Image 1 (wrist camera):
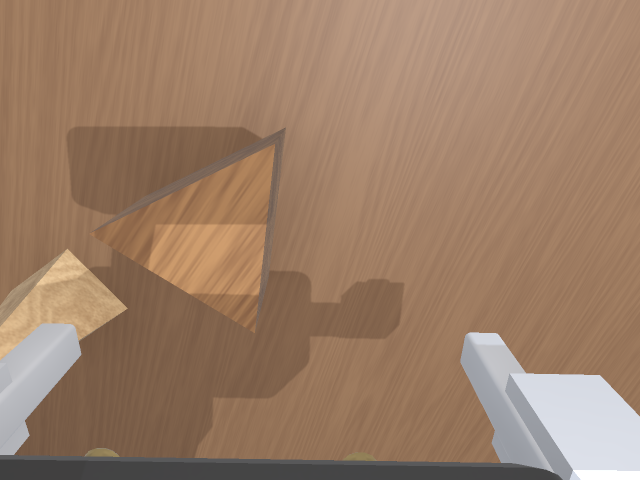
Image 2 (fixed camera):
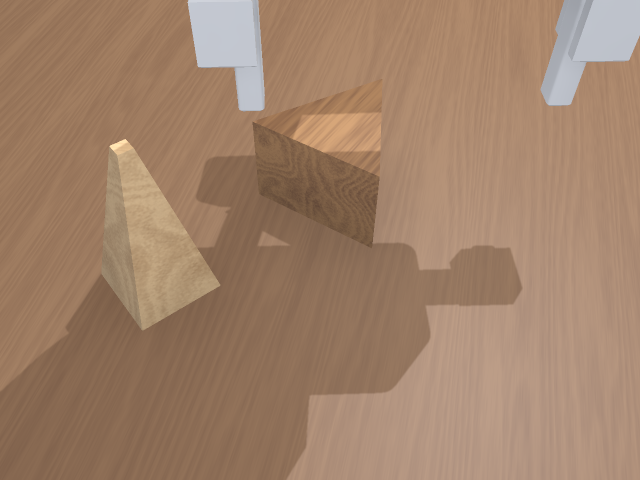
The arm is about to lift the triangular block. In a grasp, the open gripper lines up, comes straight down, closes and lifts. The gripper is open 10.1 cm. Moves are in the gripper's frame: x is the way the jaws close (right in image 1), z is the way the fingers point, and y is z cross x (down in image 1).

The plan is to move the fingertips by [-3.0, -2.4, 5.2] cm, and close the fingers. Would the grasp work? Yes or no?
Yes
